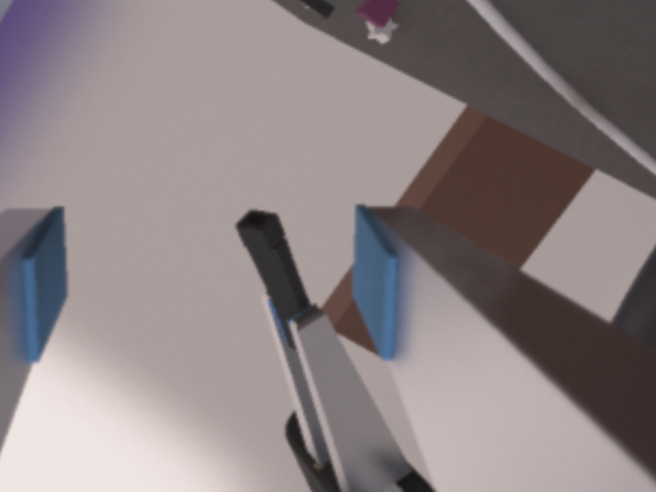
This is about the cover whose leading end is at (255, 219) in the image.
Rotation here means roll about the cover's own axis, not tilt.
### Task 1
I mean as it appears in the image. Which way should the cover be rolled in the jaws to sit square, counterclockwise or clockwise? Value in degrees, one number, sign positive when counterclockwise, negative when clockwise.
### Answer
-25

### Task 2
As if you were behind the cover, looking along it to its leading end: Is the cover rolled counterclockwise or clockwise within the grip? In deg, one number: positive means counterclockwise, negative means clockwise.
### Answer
-25
